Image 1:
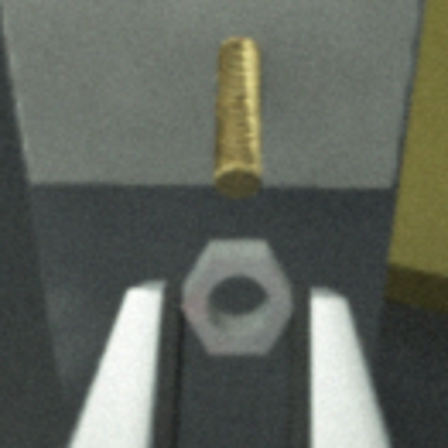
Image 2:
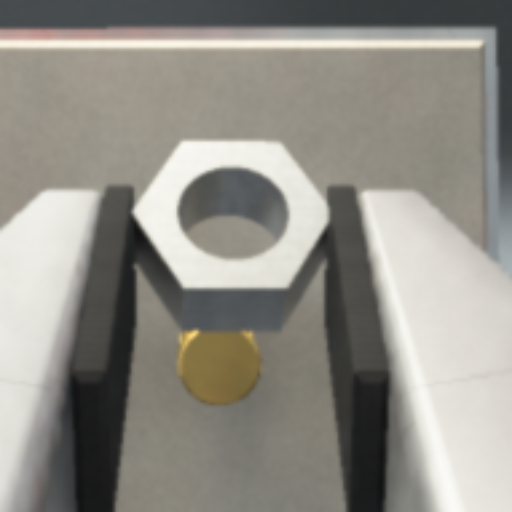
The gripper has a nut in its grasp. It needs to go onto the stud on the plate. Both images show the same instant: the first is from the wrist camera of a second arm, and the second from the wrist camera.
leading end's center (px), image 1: (237, 286)
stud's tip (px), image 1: (237, 183)
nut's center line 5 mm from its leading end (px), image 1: (238, 300)
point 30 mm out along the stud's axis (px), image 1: (234, 348)
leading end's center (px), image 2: (229, 260)
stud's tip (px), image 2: (219, 364)
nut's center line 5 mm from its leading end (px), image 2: (232, 225)
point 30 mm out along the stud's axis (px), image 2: (226, 400)
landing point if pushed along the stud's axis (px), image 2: (222, 253)
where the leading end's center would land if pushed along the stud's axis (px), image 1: (240, 138)
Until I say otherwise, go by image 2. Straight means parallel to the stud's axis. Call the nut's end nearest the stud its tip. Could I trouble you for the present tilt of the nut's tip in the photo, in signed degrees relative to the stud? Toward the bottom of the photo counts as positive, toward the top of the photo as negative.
+33°
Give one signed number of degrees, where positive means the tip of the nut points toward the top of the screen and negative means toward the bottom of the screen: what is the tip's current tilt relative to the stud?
-33
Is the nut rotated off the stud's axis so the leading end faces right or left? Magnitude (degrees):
2° left
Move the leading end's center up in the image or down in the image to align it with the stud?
down
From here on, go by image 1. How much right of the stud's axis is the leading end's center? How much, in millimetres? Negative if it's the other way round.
0.3
